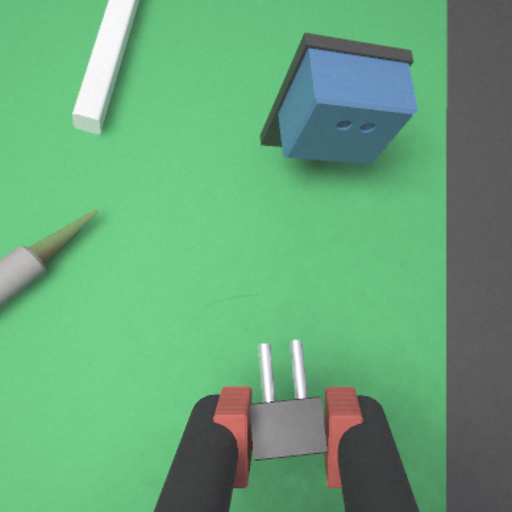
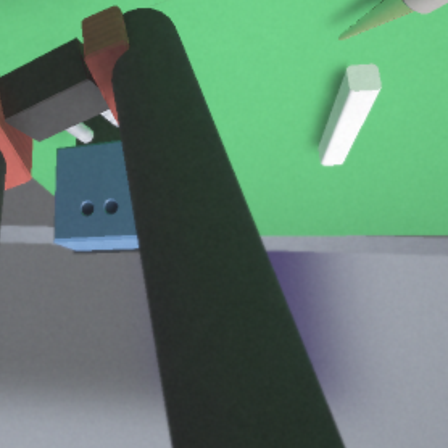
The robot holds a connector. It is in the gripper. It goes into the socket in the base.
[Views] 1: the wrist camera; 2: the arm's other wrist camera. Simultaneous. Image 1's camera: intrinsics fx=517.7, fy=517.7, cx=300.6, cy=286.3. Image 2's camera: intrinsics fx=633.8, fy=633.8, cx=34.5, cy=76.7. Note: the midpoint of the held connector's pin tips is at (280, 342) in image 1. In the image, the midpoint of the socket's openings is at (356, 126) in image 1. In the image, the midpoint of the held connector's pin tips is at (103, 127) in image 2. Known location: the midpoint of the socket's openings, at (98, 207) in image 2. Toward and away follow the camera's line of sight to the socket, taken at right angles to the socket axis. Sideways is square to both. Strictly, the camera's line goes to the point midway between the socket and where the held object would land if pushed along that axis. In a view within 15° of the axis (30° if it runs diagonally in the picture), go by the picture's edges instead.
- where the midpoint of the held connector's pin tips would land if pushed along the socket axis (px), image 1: (258, 118)
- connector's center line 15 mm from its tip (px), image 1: (285, 403)

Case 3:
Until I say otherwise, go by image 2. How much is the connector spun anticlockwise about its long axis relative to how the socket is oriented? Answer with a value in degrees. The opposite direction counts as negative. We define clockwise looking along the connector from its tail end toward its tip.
+18

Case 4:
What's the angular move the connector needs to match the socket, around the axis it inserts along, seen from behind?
18 degrees clockwise
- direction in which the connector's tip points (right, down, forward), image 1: [-0.11, -0.95, 0.28]
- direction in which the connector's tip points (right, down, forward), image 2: [0.49, 0.37, 0.79]
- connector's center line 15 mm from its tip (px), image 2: (71, 103)
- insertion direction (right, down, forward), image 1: [-0.11, -0.95, 0.28]
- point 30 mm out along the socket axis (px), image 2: (53, 185)
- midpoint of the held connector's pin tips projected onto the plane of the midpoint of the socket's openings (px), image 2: (195, 197)

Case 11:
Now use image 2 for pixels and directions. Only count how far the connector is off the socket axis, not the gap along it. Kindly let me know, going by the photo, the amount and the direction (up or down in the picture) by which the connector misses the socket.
Up, 18 mm

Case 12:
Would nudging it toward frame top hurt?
Yes

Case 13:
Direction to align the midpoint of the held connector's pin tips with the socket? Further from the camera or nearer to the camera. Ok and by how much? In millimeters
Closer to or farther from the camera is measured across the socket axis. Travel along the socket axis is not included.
25 mm further

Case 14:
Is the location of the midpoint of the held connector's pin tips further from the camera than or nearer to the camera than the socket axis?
nearer
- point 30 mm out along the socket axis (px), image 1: (369, 216)
